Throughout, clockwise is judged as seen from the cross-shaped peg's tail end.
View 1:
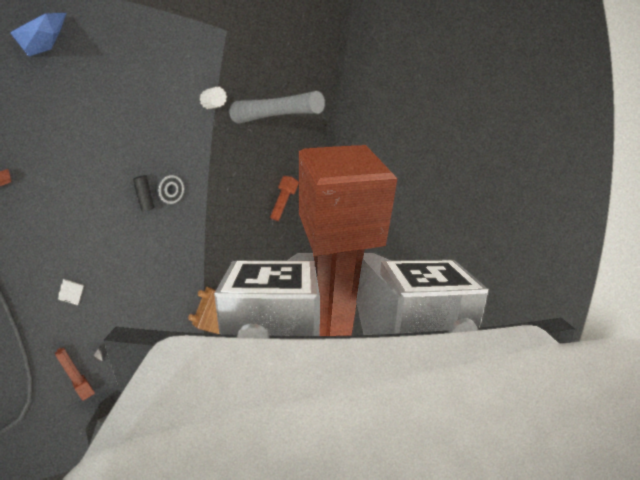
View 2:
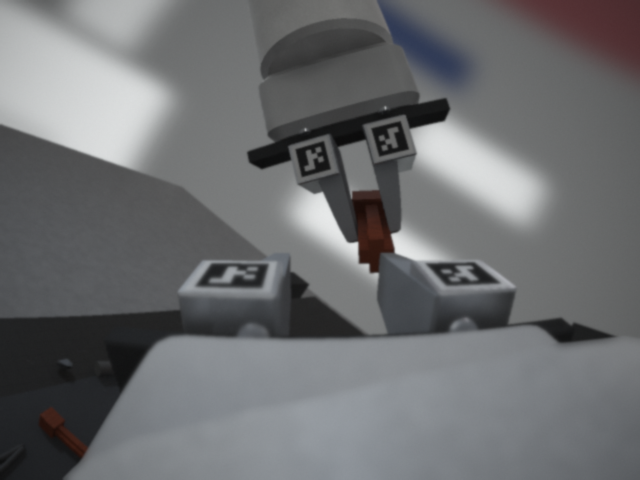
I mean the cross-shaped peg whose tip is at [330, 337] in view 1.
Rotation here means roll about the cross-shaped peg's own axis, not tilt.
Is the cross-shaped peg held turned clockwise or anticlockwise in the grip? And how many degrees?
12° anticlockwise

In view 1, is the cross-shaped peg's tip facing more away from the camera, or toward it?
Away

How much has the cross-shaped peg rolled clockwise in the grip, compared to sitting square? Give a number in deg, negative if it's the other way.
-12
